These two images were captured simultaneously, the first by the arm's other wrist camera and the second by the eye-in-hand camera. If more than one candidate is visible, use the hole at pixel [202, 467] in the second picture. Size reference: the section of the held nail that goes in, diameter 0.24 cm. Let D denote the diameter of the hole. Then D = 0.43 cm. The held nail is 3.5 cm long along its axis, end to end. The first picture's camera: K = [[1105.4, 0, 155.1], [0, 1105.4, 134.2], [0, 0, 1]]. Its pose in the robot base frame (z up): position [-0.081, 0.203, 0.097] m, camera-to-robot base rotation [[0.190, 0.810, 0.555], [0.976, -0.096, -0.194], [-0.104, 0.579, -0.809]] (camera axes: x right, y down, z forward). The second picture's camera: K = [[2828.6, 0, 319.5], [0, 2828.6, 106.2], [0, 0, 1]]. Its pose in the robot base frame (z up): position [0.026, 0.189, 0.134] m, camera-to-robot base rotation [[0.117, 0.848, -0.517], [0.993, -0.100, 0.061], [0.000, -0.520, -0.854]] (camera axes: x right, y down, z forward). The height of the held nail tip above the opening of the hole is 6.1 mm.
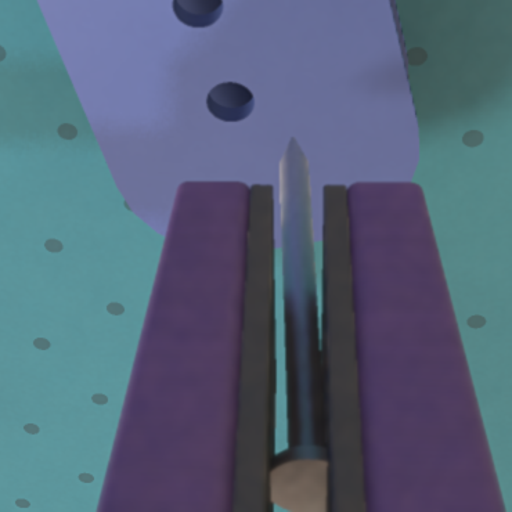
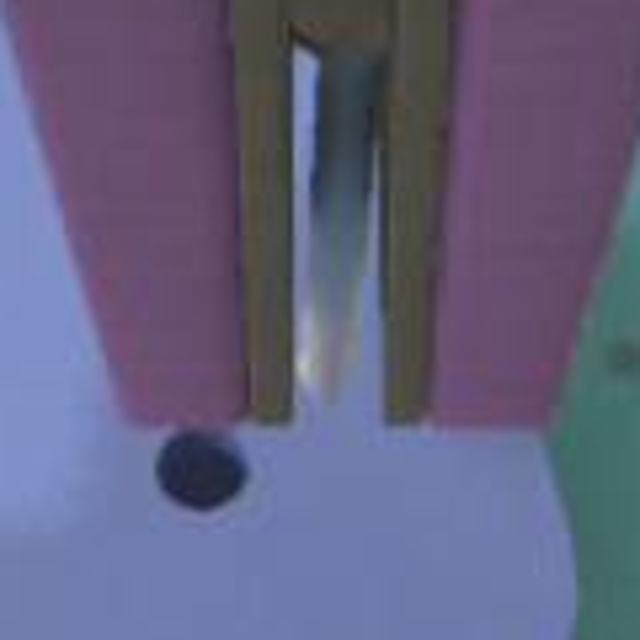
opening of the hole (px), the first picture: [230, 102]
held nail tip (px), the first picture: [292, 138]
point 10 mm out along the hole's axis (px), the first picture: [224, 169]
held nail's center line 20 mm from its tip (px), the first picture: [300, 310]
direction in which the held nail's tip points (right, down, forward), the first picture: [0.07, -0.60, 0.80]
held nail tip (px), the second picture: [324, 403]
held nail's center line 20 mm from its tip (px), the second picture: [340, 190]
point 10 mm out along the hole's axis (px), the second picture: [194, 371]
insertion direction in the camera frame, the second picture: [0.00, 0.52, 0.85]
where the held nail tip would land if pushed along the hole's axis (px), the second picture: [323, 460]
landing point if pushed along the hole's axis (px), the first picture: [293, 98]

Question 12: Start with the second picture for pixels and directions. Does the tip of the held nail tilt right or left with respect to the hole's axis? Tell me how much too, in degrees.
2° left

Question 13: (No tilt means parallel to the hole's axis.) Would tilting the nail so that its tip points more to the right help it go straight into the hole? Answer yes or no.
yes

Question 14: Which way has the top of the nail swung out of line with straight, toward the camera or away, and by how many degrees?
Toward the camera, 2°

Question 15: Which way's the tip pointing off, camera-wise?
Away from the camera.

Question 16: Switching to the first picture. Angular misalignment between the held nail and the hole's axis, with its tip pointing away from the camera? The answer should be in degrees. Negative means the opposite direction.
-1

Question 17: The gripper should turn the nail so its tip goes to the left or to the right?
So the tip goes to the right.

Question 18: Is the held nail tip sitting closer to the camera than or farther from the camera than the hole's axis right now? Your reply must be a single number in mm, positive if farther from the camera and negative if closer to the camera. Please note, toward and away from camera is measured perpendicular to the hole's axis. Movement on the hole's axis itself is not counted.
-0.7

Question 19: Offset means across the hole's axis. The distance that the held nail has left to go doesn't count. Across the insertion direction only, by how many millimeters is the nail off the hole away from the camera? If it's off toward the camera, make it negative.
-0.7 mm
